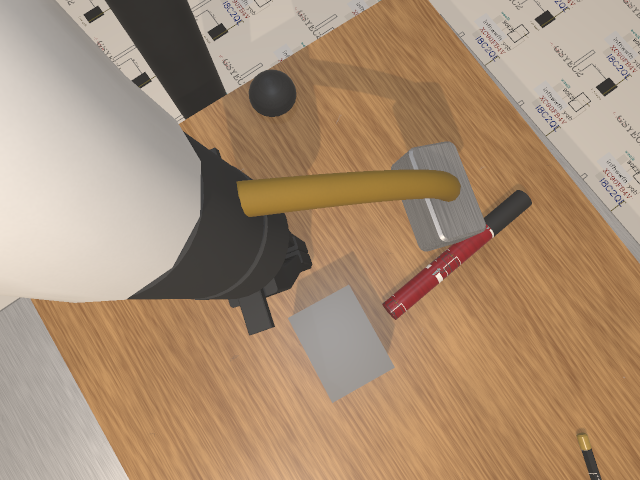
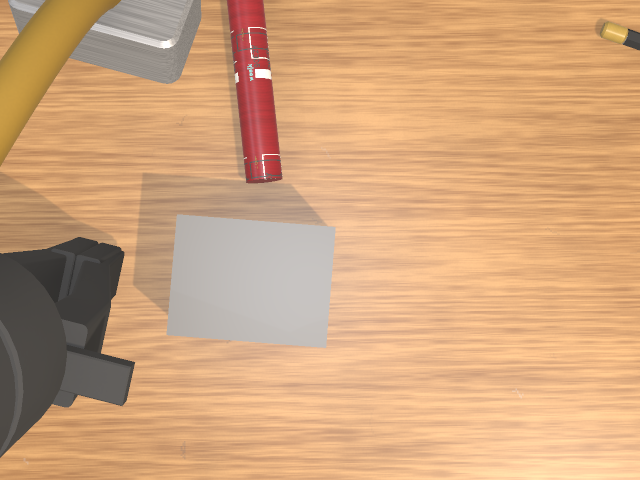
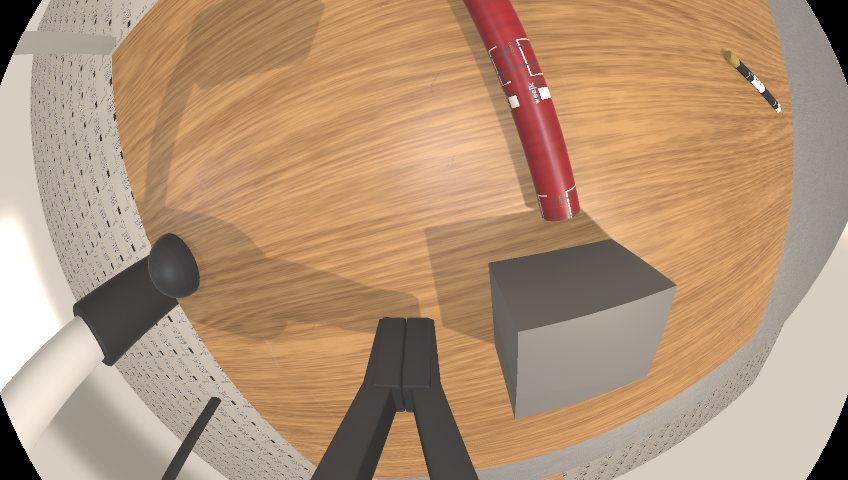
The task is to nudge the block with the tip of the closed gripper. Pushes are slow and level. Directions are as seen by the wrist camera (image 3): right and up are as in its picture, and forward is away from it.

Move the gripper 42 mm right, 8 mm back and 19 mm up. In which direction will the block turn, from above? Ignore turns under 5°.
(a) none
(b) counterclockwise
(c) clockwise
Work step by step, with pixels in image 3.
The push goes from (407, 334) to (509, 294).
In image 3, it goes mostly right.
The center of mass is at (574, 323). Projected to the push's height, it's at (562, 306).
The push's line passes above the center of mass.
Pushing right, above the center of mass, turns it clockwise.
Answer: c

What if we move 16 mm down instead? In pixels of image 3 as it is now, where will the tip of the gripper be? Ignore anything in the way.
(408, 366)
